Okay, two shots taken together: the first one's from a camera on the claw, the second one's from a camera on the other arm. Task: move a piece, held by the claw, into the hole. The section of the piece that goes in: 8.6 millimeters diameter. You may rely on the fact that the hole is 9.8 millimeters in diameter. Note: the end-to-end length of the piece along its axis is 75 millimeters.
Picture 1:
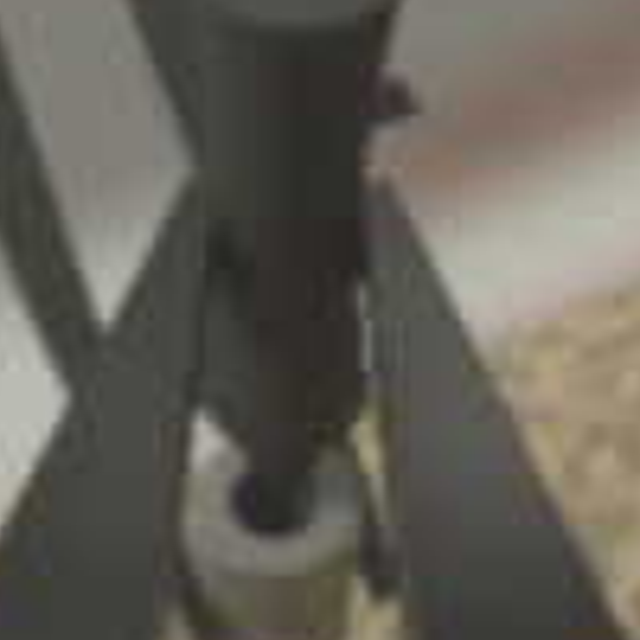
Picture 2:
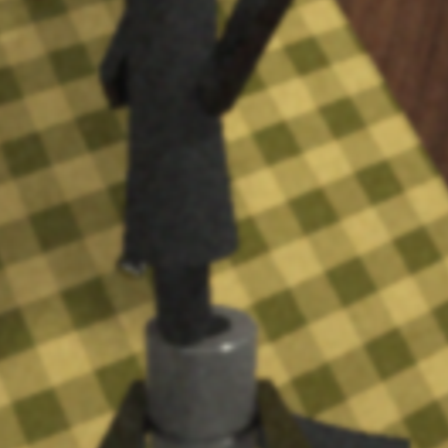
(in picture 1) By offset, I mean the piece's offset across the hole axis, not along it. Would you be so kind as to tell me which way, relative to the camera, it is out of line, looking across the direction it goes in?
Away from the camera
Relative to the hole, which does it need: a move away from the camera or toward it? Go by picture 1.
toward
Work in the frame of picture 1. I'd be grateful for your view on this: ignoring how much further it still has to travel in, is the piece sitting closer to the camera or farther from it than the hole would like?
farther
